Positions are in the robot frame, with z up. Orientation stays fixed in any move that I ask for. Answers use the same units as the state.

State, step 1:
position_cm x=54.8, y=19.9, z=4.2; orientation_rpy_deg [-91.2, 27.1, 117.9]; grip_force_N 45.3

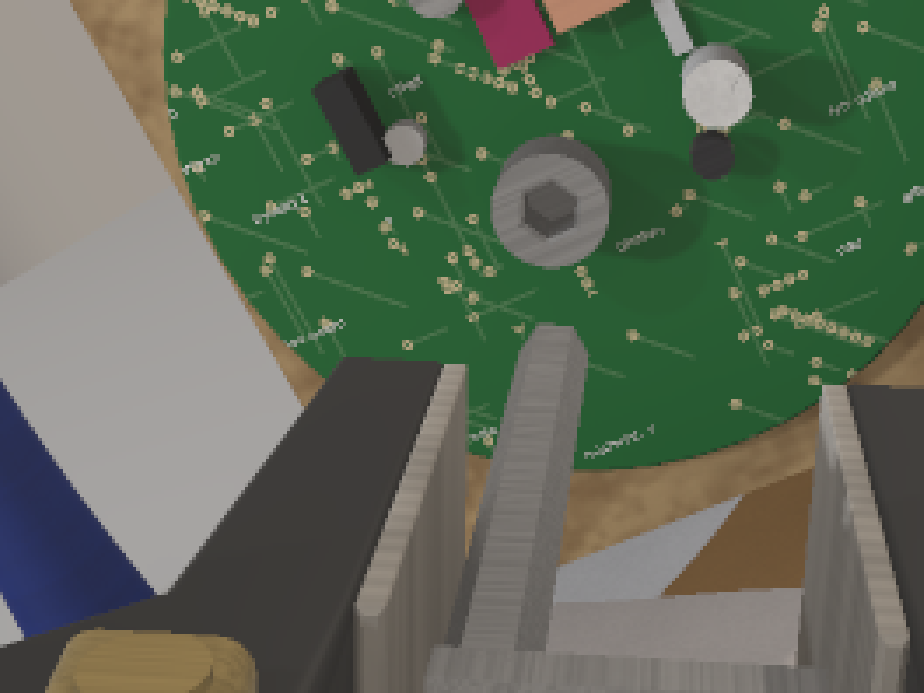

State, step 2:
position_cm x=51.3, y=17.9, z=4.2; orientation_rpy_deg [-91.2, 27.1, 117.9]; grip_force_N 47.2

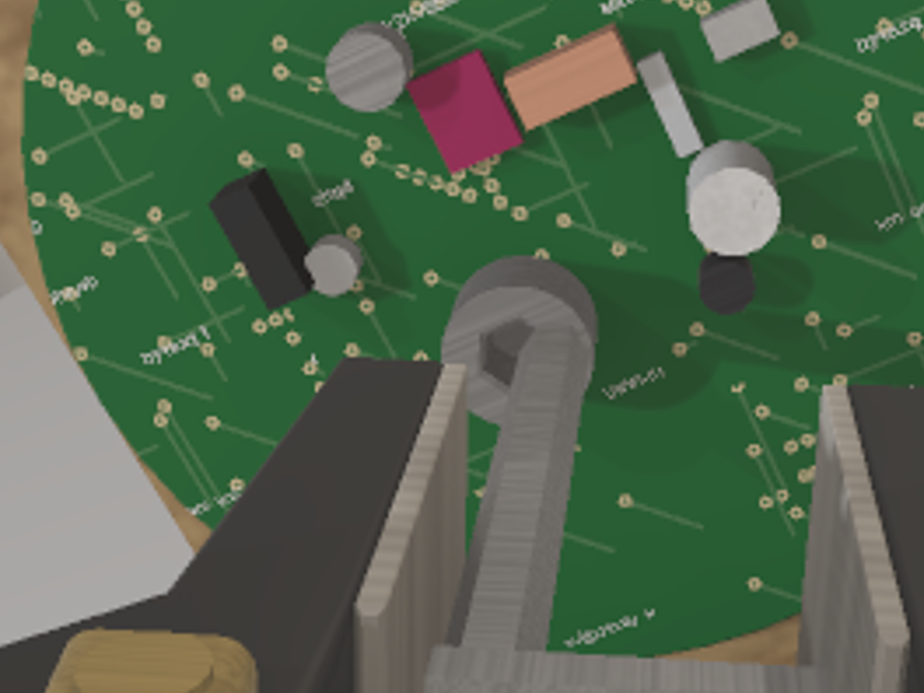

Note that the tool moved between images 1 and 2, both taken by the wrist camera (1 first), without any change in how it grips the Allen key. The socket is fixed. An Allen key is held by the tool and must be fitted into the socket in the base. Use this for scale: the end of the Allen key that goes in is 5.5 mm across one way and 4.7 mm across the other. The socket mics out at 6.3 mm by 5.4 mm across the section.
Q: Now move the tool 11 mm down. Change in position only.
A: x=0.0, y=0.0, z=-1.1

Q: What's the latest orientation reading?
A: [-91.2, 27.1, 117.9]

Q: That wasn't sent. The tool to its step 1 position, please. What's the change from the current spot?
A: x=3.5, y=2.0, z=0.0
